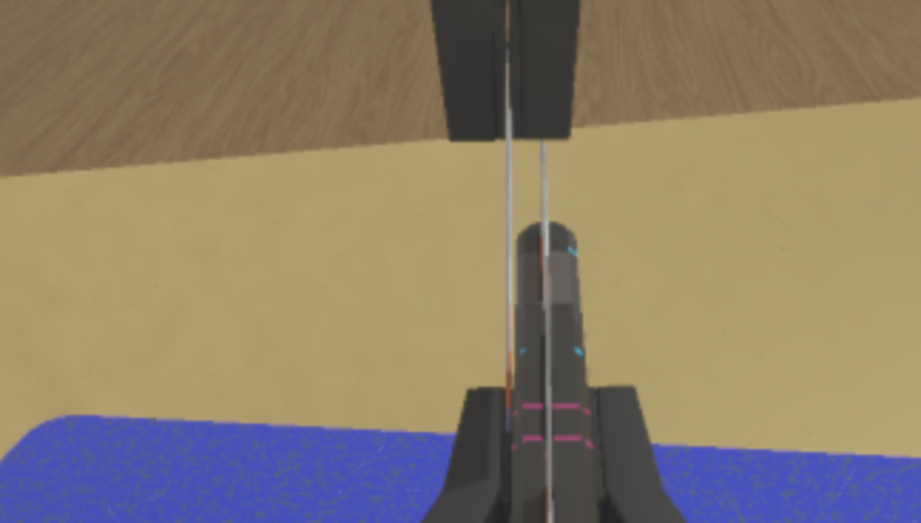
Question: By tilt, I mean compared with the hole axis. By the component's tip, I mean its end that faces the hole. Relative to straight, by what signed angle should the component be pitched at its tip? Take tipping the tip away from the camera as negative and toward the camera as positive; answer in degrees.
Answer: -2.1°
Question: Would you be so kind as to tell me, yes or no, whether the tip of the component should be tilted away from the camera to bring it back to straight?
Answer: Yes
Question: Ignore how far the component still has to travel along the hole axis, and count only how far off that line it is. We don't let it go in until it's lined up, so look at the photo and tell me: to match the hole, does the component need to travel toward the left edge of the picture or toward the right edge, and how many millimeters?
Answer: Toward the right edge, 6 mm
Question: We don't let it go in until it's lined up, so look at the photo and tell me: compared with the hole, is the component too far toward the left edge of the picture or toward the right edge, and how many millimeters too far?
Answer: Toward the left edge, 6 mm
